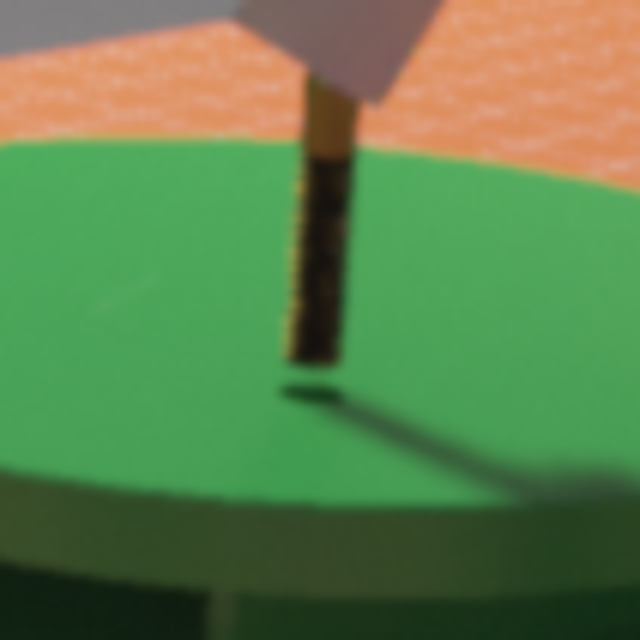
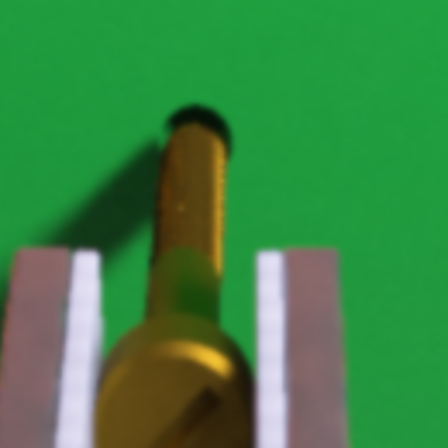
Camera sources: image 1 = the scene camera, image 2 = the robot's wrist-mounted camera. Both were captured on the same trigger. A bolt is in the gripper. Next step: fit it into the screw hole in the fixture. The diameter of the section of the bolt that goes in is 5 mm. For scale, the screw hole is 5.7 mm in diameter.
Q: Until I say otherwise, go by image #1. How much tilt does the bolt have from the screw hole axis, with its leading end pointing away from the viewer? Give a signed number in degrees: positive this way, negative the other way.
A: 0
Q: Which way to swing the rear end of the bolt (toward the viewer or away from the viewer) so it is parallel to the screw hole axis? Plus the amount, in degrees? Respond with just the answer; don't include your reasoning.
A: 0 degrees
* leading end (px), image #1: [313, 362]
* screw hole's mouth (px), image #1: [312, 393]
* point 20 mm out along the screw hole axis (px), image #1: [328, 157]
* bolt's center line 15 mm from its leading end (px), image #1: [325, 185]
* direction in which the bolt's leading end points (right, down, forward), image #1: [-0.08, 0.97, 0.23]
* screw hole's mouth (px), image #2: [195, 142]
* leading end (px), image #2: [192, 158]
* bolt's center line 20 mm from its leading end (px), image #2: [182, 301]
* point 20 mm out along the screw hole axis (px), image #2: [186, 280]
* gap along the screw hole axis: 2.7 mm
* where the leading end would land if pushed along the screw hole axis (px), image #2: [193, 141]
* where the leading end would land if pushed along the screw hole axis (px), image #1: [311, 393]
